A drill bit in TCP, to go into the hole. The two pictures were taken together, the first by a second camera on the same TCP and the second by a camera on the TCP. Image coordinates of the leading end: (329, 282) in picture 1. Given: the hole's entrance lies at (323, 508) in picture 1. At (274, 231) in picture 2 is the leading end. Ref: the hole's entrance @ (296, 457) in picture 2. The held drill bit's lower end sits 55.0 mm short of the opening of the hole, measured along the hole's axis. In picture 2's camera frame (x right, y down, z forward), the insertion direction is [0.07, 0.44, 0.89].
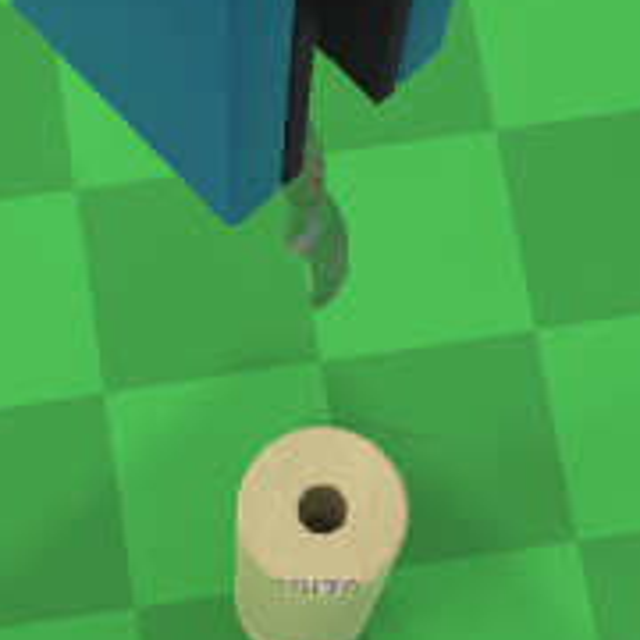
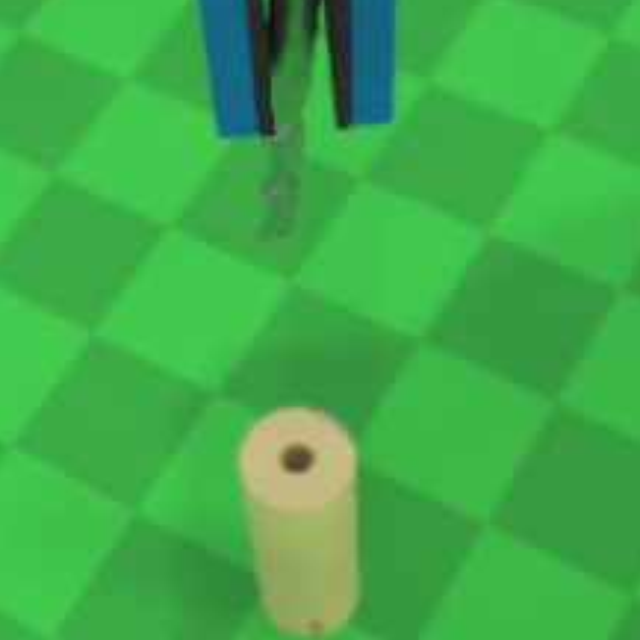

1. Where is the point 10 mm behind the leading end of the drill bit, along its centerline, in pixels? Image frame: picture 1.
(305, 213)

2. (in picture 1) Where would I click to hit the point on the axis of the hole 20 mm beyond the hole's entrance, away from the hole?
(335, 455)

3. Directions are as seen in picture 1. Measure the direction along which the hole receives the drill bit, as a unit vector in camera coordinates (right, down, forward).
[0.00, 0.24, 0.97]

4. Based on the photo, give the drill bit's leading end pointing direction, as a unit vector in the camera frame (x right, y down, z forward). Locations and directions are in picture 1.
[0.18, 0.31, 0.93]

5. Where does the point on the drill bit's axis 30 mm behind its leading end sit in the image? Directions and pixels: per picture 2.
(288, 66)

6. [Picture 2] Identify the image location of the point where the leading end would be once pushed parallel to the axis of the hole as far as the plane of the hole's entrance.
(298, 480)

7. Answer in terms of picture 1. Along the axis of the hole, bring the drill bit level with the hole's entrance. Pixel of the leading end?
(297, 481)

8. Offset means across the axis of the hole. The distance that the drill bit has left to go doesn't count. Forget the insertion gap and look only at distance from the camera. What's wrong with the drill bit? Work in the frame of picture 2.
Too close to the camera.

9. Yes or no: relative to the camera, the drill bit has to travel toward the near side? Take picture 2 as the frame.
No

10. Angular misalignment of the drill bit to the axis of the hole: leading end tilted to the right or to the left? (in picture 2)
left

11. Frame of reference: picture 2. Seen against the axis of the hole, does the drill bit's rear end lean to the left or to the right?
right

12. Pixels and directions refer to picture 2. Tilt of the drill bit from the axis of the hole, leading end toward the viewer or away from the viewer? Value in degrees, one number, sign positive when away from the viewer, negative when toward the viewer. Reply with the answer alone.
+10

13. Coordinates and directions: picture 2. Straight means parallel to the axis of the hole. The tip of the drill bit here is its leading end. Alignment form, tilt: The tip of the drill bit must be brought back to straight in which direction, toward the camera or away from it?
The tip must be brought back 10° toward the camera.

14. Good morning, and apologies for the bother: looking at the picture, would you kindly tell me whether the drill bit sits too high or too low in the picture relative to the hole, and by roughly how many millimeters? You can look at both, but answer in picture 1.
Too high, by 2.5 mm

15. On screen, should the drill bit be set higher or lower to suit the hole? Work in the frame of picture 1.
lower

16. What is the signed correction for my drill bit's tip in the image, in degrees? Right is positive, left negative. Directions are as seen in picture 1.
-11°
